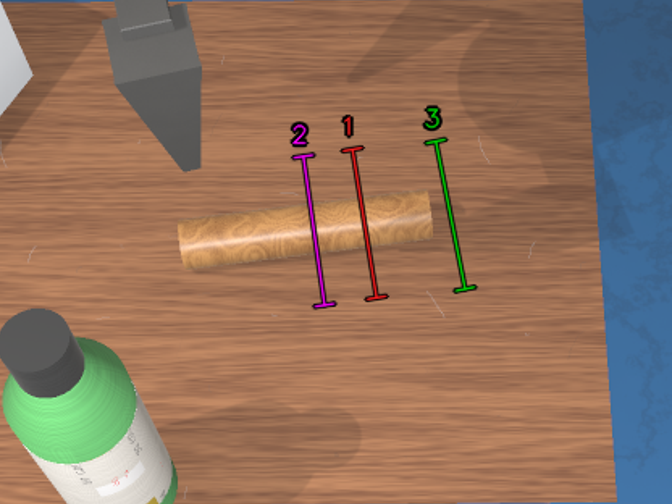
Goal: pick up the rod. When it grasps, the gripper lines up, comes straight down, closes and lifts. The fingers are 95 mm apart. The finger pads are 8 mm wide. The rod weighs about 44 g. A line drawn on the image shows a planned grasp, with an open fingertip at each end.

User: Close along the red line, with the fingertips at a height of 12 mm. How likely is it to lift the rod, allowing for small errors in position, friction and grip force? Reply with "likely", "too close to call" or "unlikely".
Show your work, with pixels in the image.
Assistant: Open fingertips: (352, 149) and (376, 297)
Way in: clear.
The fingers overlap it by 15 mm from their tips.
Width at the pads: 26 mm
Once gripped, the pads press on it head-on.
Weight: about 44 g
Center of mass: (306, 229), 31 mm horizontally from the middle of where it's gripped
The pads can hold that.
Answer: likely
